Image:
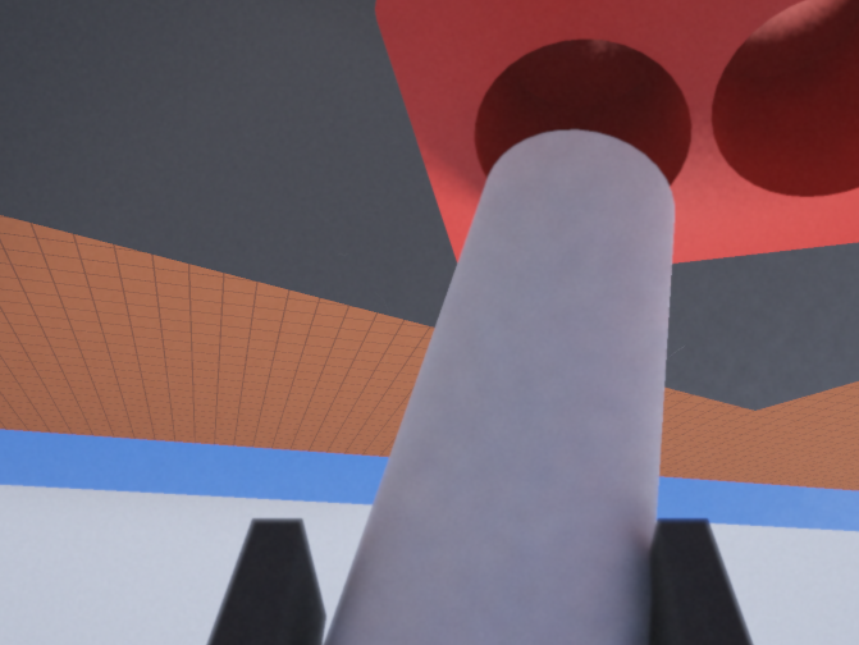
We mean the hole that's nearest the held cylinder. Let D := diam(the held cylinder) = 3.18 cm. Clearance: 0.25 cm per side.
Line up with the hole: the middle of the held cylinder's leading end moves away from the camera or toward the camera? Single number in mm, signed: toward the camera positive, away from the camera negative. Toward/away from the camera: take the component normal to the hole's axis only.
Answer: 7

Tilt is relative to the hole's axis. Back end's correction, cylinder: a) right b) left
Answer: a

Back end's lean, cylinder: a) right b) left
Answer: b

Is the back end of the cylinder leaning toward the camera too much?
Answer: No

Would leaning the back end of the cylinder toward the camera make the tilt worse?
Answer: No
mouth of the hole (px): (581,140)
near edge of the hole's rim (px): (581,39)
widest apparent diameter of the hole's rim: 217 px
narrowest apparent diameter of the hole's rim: 186 px
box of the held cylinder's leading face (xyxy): [498, 134, 662, 264]
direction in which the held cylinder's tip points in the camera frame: [0.22, -0.67, 0.71]
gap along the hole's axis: 8 mm
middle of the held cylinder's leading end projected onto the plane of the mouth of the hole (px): (578,176)
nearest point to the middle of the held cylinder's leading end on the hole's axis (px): (581,168)
